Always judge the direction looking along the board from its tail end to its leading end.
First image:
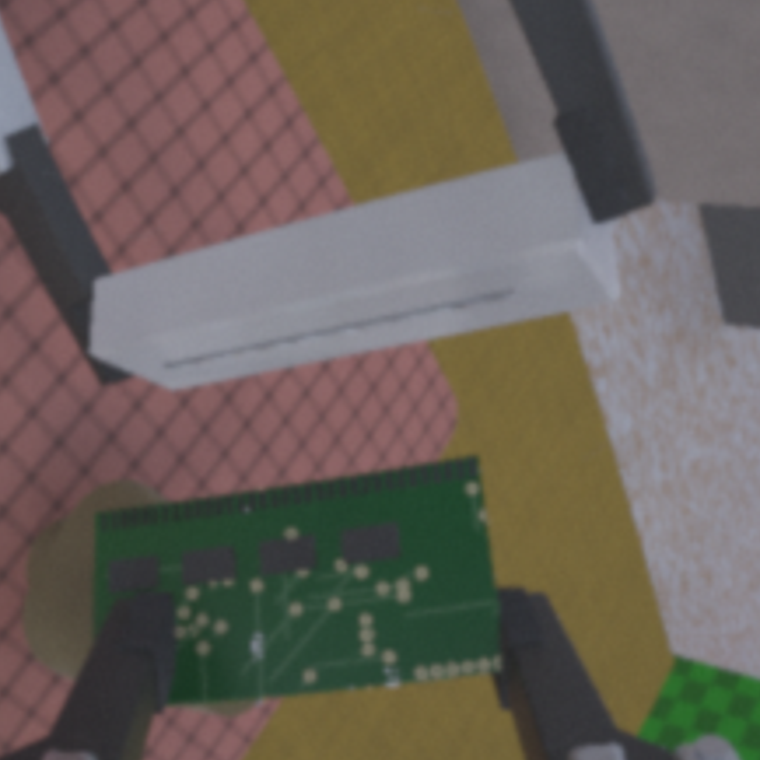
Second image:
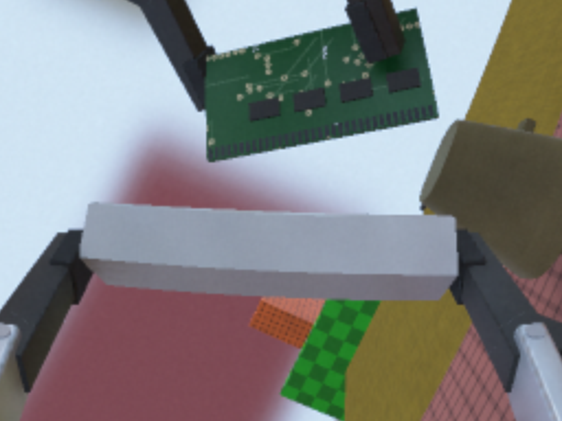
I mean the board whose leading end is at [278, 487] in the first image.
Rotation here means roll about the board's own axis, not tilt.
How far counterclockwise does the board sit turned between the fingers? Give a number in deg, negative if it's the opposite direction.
14
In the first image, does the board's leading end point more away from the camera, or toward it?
away
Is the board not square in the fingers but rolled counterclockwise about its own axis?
yes
